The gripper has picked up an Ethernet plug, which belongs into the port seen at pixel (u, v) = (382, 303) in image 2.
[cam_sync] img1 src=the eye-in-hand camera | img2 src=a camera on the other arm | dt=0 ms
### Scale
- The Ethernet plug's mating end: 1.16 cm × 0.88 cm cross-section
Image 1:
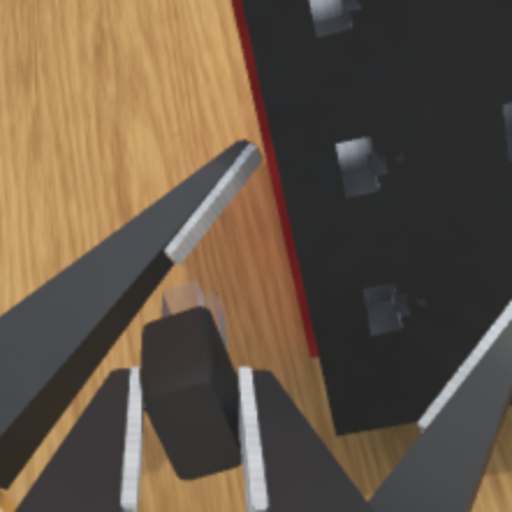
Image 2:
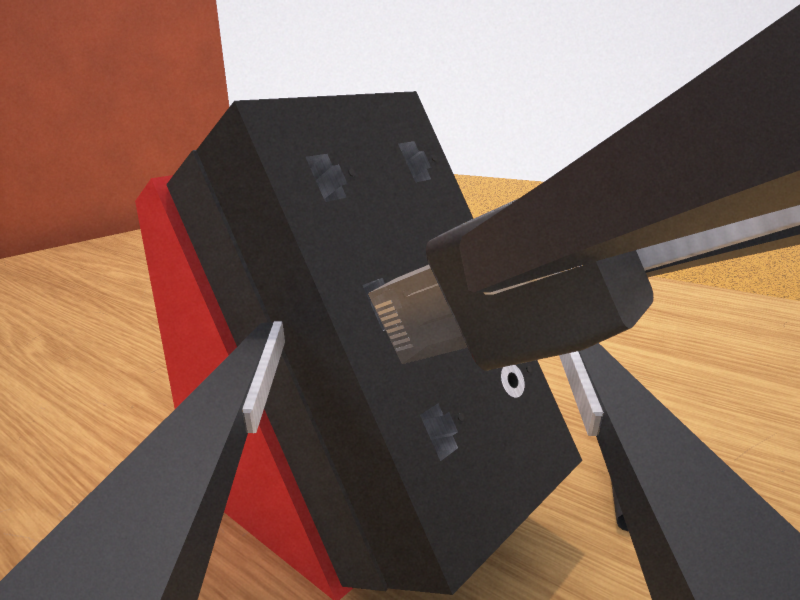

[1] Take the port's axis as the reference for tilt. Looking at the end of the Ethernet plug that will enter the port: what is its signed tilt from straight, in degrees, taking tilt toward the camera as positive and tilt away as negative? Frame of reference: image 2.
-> 2.1°

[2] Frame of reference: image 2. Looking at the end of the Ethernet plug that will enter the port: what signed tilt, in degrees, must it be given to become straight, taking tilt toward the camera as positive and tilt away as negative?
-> -2.1°

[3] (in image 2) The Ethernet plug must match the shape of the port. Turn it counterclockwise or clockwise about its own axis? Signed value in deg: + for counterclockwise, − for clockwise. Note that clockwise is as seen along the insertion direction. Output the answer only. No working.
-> -5.7

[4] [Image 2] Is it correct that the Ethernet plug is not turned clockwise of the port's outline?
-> Yes

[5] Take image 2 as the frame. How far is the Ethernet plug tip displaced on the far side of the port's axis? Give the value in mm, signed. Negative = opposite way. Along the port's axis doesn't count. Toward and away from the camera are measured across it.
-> -35.6

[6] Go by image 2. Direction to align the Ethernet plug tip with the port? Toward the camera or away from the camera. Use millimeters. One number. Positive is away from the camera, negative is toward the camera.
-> +35.6

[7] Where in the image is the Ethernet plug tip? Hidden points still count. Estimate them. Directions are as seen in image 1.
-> (191, 312)

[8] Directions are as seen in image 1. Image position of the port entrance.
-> (358, 167)

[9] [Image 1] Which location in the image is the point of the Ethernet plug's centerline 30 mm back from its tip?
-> (193, 412)

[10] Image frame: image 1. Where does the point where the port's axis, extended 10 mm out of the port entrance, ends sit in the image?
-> (364, 183)

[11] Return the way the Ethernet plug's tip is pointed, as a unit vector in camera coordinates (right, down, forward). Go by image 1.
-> [0.02, -0.52, 0.85]

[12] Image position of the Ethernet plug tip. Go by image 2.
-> (397, 320)

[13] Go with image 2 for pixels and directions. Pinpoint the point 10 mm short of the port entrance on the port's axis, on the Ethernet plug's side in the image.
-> (408, 291)

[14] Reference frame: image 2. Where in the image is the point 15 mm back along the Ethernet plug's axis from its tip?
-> (472, 295)

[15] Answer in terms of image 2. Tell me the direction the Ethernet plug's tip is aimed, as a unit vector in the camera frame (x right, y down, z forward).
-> [-0.67, 0.25, 0.70]

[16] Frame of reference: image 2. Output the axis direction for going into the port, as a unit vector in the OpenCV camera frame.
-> [-0.62, 0.30, 0.72]

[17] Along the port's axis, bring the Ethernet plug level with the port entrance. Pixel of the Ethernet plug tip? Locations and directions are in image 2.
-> (271, 375)

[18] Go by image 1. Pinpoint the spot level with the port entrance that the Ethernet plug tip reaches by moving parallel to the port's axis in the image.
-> (198, 226)
